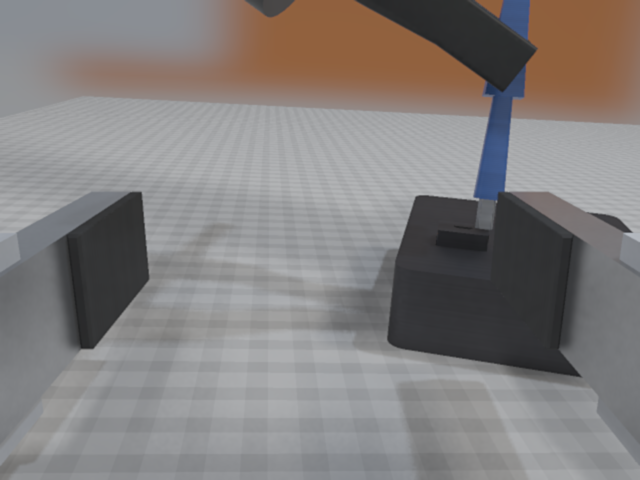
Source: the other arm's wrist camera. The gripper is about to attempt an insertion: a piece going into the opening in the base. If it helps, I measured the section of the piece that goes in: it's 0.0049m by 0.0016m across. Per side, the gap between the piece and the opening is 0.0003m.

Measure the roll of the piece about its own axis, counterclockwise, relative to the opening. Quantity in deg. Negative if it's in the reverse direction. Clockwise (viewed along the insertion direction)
4

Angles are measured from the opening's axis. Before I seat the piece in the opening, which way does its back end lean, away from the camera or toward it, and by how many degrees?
Away from the camera, by 10 degrees.

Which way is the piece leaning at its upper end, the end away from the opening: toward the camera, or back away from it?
Back away from it

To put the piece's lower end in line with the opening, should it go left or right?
left

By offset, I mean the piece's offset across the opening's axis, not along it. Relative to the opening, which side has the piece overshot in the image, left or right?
Right
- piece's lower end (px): (483, 228)
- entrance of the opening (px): (463, 227)
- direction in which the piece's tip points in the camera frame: [-0.10, 0.98, 0.15]

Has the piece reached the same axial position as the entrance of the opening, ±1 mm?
yes
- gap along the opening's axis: 0.3 mm
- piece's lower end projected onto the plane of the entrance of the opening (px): (483, 229)
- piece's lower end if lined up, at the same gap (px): (463, 226)
